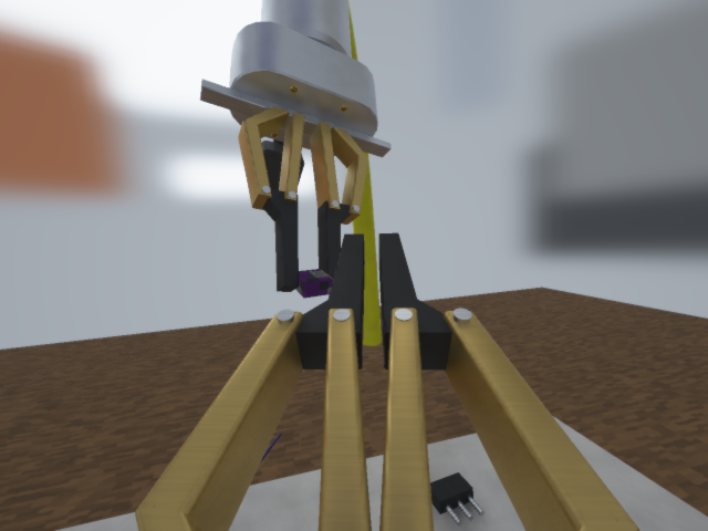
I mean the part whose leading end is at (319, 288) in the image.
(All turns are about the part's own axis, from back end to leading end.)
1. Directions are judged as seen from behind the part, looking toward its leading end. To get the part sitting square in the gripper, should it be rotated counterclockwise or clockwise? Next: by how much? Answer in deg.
Counterclockwise, 11.2°
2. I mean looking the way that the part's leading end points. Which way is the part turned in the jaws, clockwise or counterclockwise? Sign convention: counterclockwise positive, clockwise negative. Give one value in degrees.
-11.2
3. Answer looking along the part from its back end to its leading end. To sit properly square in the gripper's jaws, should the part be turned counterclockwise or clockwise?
Counterclockwise
